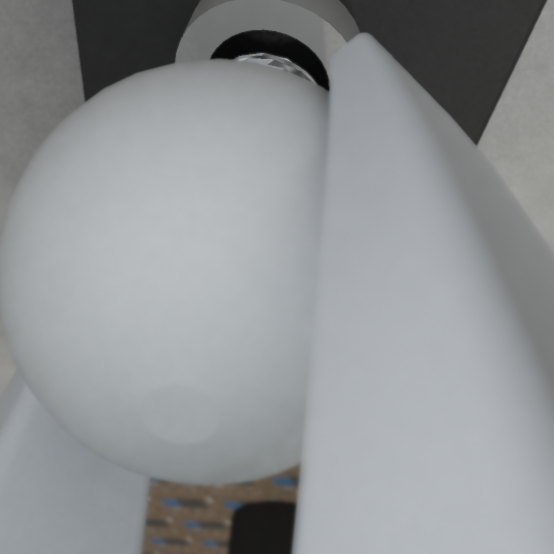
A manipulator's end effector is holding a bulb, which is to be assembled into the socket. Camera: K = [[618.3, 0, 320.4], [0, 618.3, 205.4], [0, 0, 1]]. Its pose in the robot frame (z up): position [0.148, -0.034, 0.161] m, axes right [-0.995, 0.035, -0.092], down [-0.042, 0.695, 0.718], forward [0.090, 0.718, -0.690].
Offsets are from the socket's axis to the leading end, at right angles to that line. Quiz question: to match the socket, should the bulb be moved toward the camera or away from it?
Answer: Away from it
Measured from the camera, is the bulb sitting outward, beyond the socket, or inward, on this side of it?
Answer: Inward
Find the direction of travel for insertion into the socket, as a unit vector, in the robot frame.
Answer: [0.00, 0.00, -1.00]
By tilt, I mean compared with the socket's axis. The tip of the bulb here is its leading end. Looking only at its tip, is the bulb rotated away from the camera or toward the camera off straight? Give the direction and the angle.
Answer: Away from the camera, 19.7°
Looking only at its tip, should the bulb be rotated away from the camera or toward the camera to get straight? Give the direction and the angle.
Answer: Toward the camera, 19.7°
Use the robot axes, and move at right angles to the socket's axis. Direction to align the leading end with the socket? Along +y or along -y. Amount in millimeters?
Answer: 0.5 mm +y
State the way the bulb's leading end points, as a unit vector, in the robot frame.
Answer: [0.09, 0.33, -0.94]
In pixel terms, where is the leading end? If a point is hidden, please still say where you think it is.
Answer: (265, 115)
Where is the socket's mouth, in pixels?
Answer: (268, 85)
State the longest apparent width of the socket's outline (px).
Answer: 125
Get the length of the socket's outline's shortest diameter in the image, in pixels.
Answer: 101
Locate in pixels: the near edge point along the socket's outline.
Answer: (281, 32)
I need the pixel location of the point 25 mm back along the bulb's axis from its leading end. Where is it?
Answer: (251, 164)
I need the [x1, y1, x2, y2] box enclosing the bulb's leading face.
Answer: [206, 57, 323, 169]
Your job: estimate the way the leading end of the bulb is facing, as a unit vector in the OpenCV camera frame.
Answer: [0.01, -0.45, 0.89]
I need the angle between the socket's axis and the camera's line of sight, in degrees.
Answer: 36.5
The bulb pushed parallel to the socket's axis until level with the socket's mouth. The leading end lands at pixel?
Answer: (273, 83)
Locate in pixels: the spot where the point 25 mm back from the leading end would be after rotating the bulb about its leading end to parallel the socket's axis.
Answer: (242, 205)
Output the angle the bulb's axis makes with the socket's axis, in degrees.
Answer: 19.7
